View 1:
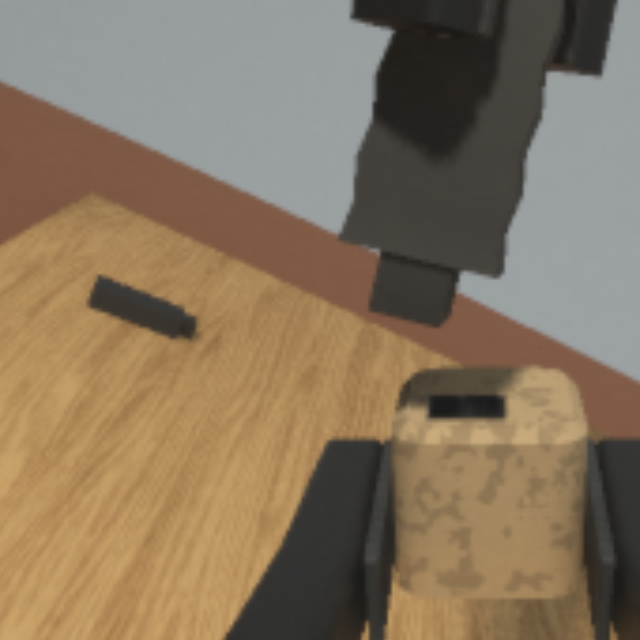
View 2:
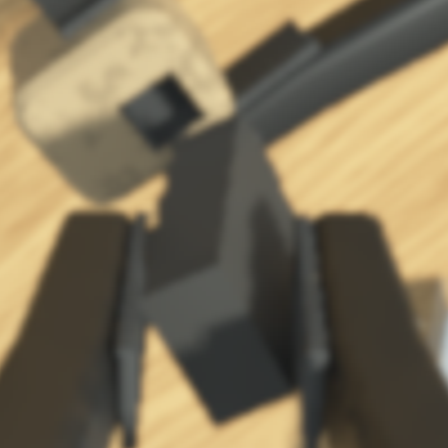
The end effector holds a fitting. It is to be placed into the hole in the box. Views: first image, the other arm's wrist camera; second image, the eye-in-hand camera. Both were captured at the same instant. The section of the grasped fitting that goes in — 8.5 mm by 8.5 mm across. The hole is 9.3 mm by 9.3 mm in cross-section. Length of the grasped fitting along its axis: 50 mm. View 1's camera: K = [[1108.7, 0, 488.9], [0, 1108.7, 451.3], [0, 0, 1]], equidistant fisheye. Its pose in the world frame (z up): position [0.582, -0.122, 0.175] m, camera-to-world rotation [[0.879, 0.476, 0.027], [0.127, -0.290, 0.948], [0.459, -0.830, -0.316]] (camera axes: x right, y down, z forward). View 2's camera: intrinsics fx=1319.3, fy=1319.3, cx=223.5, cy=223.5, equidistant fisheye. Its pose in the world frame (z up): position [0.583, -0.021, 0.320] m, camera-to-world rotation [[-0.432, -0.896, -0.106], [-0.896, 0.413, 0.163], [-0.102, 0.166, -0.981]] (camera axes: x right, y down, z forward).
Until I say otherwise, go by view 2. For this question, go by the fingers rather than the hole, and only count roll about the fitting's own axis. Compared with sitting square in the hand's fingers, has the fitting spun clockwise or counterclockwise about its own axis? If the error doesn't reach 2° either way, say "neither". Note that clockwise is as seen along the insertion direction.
Counterclockwise

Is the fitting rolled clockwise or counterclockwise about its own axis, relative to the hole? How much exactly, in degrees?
Clockwise, 6.2°

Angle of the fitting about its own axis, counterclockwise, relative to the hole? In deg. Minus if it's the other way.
-6.2

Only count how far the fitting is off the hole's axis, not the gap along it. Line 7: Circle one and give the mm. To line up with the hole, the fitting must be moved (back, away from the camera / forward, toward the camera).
Forward, toward the camera, 4.4 mm

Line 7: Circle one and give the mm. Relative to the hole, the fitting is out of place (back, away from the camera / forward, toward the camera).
Back, away from the camera, 4.4 mm

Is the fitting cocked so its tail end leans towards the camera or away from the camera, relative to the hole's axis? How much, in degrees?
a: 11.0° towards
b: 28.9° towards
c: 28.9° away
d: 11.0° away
a

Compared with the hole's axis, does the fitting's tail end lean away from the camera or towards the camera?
Towards

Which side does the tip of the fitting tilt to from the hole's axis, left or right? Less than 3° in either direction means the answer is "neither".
Right

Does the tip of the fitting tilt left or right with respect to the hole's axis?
Right

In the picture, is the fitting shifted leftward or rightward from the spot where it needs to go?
It's shifted rightward.

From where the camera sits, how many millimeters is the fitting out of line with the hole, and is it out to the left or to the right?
7.8 mm, to the right
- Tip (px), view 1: (409, 315)
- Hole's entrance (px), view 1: (467, 406)
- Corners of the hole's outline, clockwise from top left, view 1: (431, 395), (504, 394), (505, 419), (427, 419)
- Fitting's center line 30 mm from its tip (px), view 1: (469, 63)
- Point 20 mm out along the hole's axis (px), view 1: (466, 249)
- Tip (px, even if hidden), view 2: (240, 164)
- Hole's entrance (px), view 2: (163, 111)
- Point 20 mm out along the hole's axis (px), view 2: (183, 181)
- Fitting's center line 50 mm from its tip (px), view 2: (216, 348)
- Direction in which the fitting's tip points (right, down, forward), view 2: [0.06, -0.41, 0.91]
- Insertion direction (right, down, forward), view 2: [-0.17, -0.52, 0.84]
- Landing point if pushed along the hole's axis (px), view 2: (223, 119)
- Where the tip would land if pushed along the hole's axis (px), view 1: (411, 423)
